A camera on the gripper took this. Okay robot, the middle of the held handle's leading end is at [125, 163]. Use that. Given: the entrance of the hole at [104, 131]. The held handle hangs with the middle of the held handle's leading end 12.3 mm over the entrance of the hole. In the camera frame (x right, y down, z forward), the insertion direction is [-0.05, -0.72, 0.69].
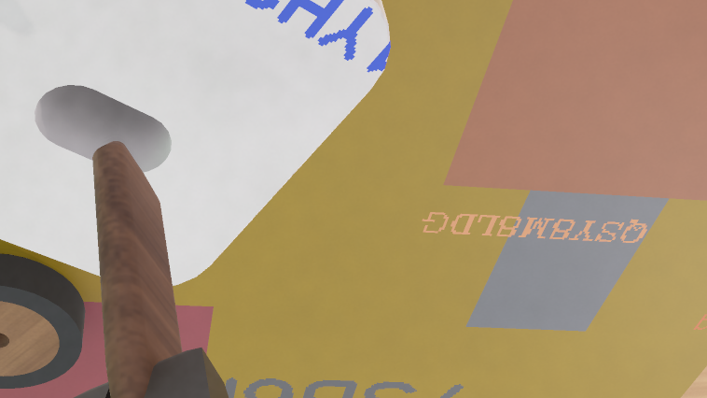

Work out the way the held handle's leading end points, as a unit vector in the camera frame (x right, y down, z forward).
[-0.17, -0.66, 0.73]
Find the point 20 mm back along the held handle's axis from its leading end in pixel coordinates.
[137, 271]
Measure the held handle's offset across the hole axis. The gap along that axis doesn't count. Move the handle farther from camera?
Yes
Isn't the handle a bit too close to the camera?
Yes
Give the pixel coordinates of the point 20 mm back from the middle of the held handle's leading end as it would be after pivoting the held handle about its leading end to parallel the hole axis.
[117, 282]
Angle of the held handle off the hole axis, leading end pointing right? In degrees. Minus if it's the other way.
-6
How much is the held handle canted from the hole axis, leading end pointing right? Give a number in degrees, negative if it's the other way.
-6
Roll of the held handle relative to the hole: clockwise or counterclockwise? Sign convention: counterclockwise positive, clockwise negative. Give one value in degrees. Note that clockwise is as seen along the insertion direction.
-34
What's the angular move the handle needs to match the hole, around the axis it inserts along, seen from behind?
34 degrees counterclockwise
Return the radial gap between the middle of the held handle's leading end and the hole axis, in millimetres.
6.1
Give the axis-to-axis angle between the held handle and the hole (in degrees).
8
